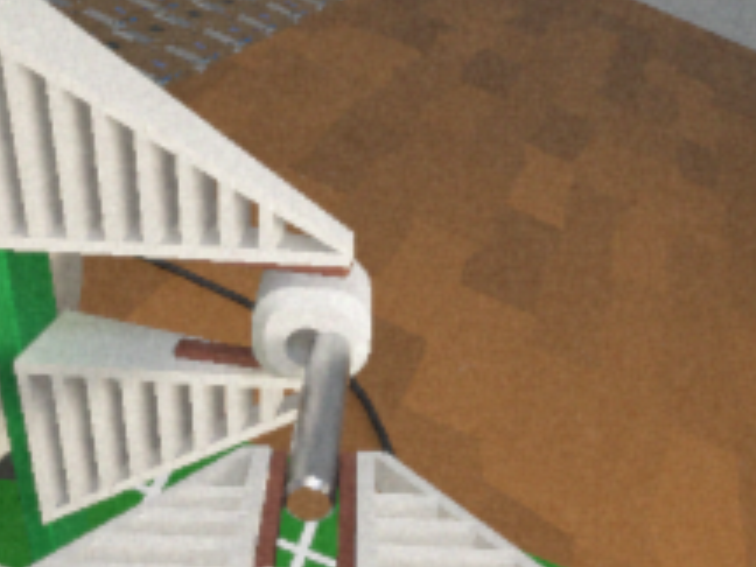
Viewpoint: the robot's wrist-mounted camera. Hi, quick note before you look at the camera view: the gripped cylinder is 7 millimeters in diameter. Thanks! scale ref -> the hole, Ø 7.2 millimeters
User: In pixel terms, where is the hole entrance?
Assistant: (307, 347)

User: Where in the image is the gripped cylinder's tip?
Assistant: (330, 348)

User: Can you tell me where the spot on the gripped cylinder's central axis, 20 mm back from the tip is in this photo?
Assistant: (320, 417)

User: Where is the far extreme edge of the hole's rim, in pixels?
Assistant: (305, 367)

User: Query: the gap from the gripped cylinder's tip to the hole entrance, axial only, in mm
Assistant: 0.2

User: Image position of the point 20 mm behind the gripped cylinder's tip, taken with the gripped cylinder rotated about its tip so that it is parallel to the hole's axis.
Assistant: (326, 417)

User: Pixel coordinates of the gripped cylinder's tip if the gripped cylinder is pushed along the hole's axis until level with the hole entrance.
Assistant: (330, 347)

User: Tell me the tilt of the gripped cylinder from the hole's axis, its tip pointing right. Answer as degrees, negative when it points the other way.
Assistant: 2.1
